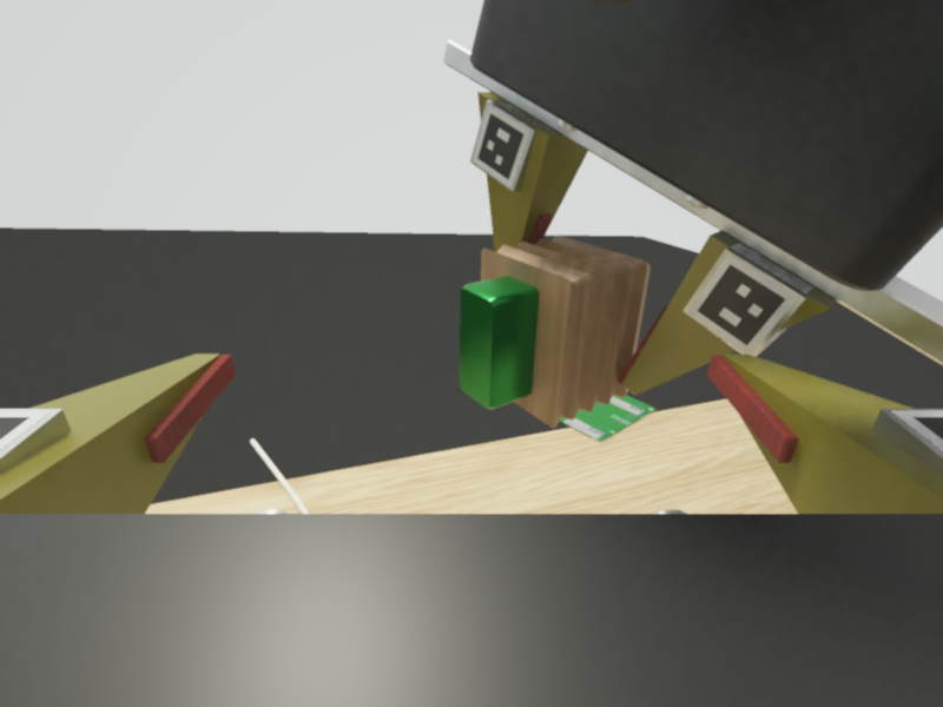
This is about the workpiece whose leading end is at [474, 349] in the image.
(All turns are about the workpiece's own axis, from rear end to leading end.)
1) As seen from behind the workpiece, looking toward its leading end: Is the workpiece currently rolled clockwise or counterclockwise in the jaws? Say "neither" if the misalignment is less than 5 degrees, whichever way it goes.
Clockwise

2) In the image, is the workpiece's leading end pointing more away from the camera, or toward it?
Toward

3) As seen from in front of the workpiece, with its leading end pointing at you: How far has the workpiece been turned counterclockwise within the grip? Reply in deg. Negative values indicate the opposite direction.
21.5
